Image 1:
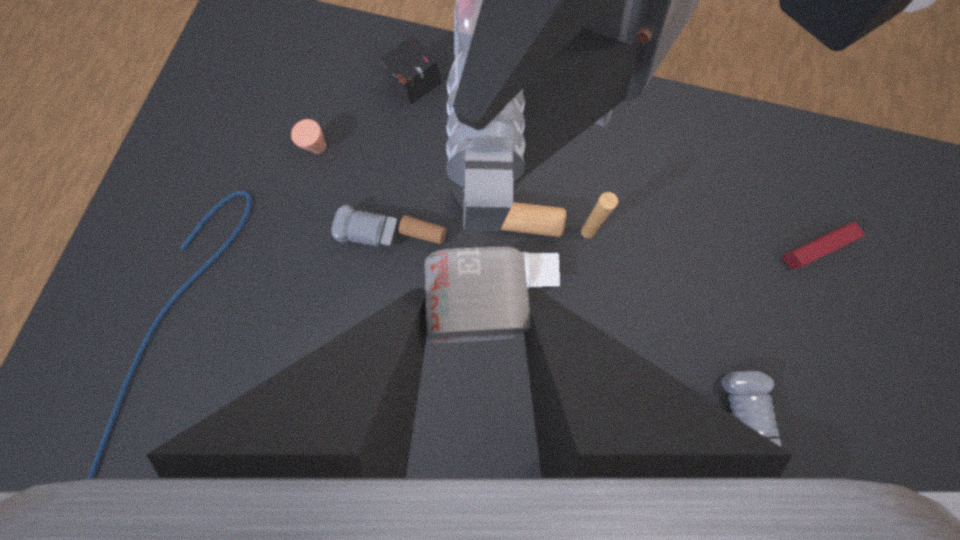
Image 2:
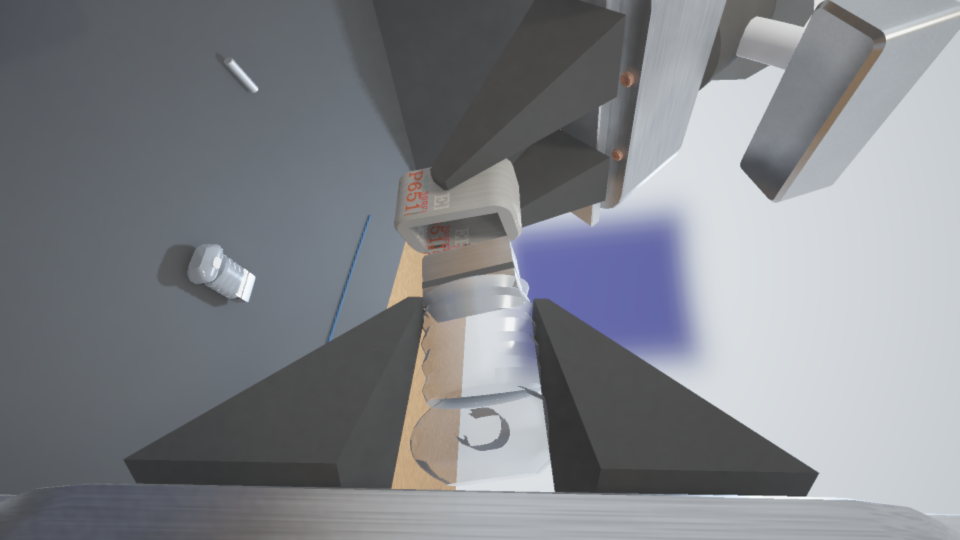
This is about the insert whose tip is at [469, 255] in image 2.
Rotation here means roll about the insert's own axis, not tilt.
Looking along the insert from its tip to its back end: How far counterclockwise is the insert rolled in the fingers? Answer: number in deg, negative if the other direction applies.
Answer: -15
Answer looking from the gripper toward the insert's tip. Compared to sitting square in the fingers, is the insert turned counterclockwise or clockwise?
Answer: counterclockwise
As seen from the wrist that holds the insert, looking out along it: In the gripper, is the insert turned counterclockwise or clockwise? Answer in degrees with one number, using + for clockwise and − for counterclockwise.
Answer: -15
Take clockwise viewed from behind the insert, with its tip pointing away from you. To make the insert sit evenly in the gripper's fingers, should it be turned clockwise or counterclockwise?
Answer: clockwise
